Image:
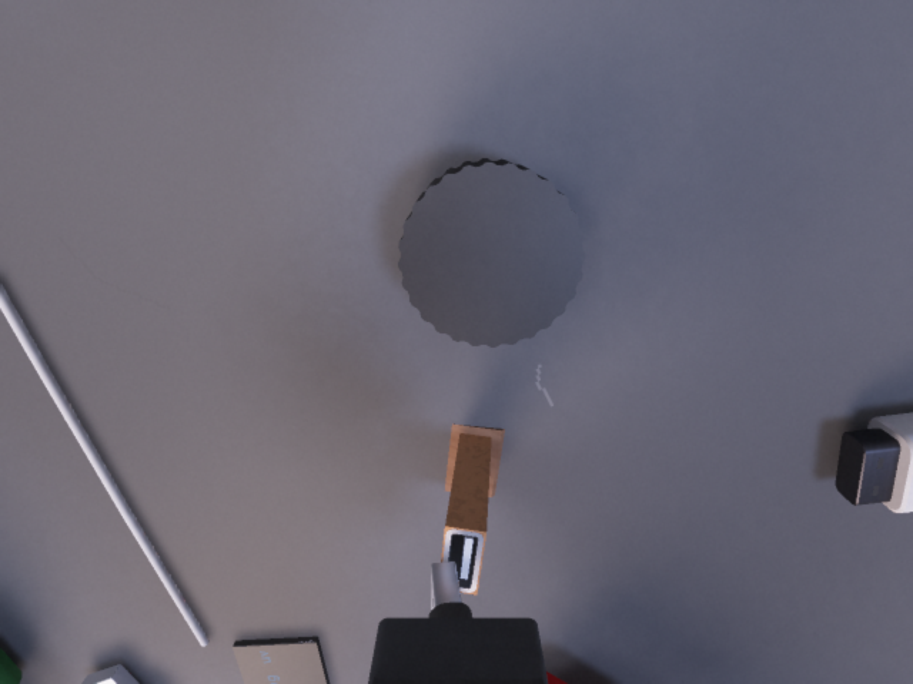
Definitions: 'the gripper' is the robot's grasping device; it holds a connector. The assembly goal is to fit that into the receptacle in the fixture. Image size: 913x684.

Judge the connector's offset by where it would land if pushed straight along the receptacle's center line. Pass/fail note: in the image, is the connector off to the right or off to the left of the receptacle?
Off to the left
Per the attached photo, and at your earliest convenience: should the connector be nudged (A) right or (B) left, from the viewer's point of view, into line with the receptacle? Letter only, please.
A
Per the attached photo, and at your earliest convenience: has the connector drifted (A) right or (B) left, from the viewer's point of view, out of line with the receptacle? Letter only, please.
B
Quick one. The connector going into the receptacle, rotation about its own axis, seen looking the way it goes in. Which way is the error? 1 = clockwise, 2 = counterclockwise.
2
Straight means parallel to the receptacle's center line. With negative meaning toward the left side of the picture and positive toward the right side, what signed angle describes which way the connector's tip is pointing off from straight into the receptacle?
-11°
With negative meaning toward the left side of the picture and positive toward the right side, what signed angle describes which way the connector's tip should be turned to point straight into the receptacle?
+11°
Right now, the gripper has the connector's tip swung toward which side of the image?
Left
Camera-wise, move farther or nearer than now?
Nearer
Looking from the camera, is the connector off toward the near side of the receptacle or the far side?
Far side
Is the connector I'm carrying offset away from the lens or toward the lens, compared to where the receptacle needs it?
It's offset away from the lens.
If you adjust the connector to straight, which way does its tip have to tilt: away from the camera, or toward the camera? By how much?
Toward the camera, 6 degrees
